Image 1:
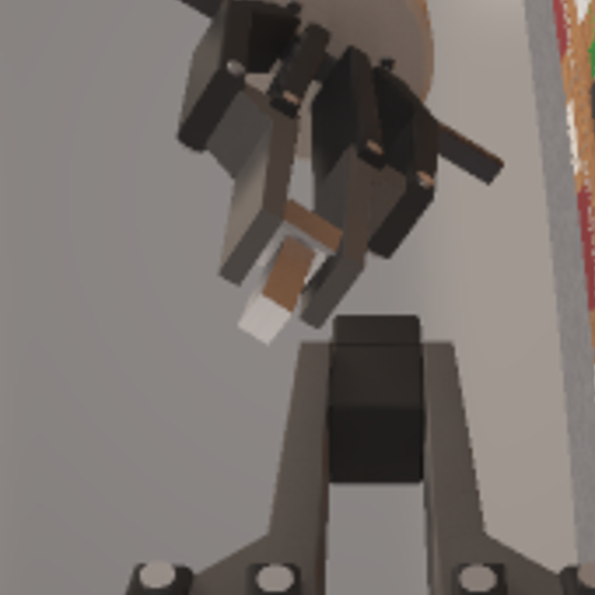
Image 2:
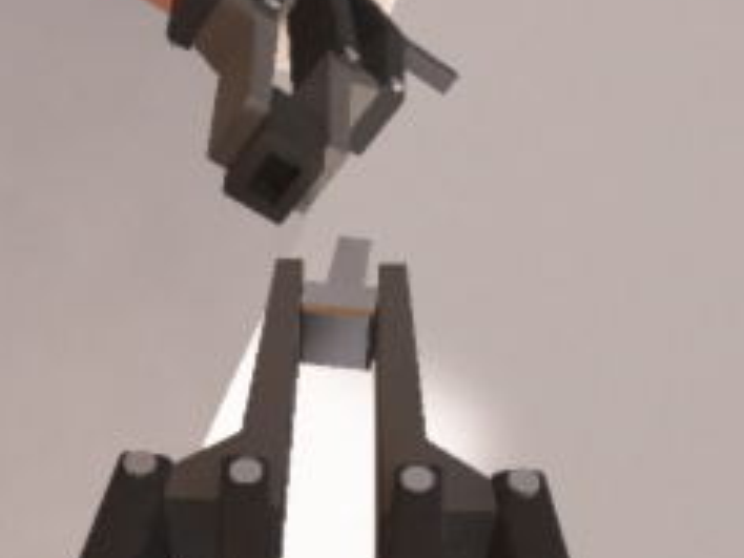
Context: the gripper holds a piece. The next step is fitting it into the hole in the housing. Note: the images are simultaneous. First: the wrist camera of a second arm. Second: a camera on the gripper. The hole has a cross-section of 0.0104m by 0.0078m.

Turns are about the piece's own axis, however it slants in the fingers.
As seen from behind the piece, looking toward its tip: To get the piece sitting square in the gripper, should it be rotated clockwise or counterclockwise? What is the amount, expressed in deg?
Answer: Counterclockwise, 0.1°
